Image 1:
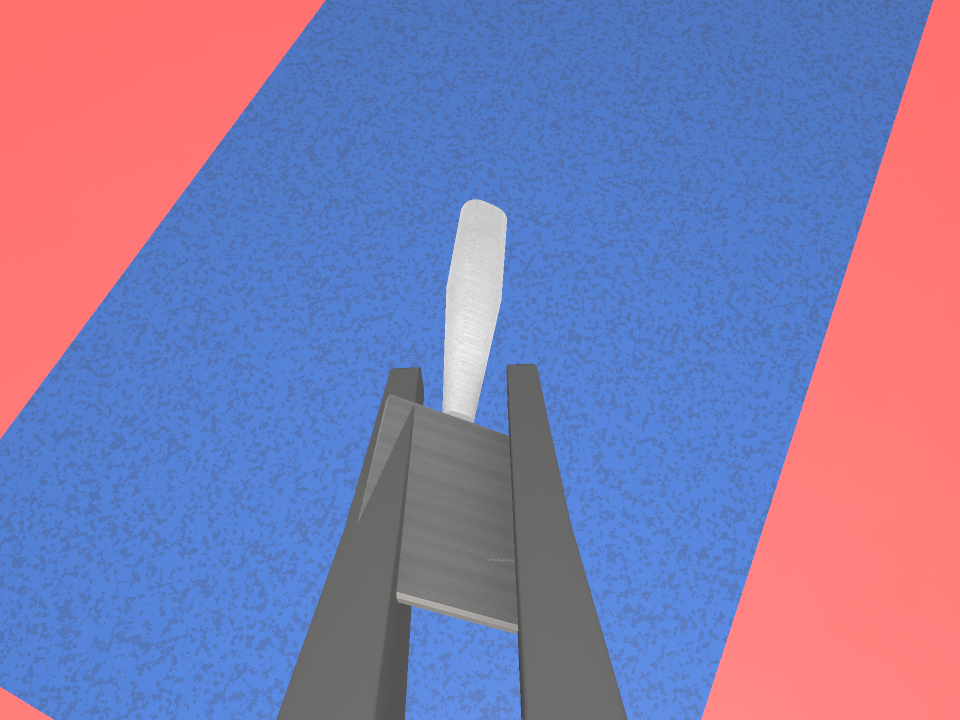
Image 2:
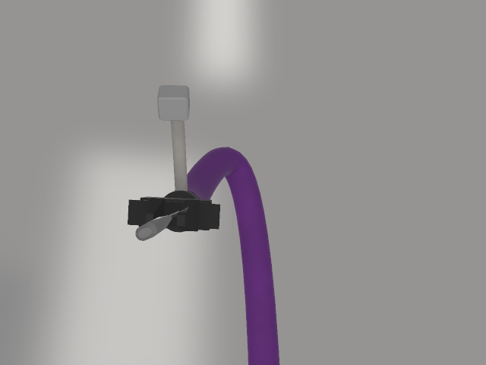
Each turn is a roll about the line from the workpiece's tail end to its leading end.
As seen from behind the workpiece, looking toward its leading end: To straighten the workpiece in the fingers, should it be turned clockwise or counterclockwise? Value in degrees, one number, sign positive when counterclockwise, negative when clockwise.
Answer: 26
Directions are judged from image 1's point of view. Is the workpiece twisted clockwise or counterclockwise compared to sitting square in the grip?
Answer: Clockwise
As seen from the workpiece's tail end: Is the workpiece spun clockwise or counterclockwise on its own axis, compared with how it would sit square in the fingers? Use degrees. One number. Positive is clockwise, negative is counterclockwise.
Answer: 26
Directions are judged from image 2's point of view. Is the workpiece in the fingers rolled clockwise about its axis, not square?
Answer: No
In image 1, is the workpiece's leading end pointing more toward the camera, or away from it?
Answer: Away
